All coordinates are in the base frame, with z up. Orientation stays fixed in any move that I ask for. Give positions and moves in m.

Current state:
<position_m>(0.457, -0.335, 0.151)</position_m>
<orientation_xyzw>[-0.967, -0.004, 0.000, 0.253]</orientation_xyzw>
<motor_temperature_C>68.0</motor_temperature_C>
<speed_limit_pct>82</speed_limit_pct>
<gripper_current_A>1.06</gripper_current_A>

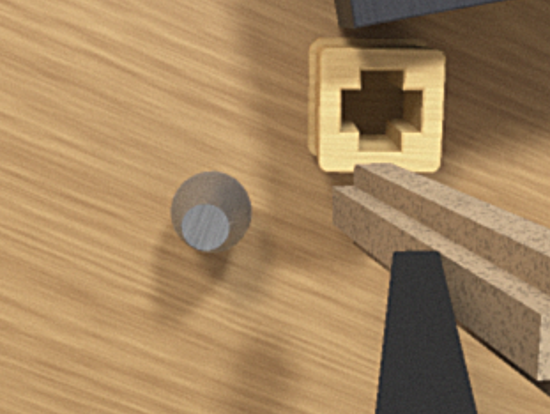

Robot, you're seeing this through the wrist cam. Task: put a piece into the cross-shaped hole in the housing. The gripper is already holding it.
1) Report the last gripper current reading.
1.06 A
